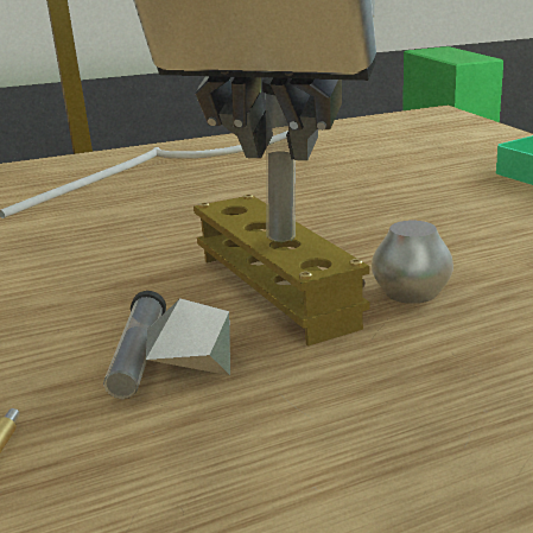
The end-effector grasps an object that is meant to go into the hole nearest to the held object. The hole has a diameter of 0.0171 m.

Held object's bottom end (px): (280, 237)
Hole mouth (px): (285, 244)
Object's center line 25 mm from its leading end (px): (280, 197)
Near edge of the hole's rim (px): (285, 249)
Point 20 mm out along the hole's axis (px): (283, 211)
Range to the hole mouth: 48.6 cm
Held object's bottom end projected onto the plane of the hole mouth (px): (281, 242)
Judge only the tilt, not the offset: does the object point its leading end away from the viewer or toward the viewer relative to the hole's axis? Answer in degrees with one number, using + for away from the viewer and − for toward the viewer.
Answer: 1.3
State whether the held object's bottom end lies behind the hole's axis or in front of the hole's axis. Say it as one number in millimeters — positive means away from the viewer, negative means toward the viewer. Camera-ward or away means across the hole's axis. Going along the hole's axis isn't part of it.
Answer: 3
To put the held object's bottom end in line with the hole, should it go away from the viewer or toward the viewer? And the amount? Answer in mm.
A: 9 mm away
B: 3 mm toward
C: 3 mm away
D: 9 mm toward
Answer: B
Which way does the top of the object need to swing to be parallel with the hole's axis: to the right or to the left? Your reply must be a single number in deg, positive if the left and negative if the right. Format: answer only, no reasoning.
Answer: 3.2
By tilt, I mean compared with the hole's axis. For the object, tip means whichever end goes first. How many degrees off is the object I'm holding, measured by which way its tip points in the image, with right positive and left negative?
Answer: -3.2°
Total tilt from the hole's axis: 3.4°
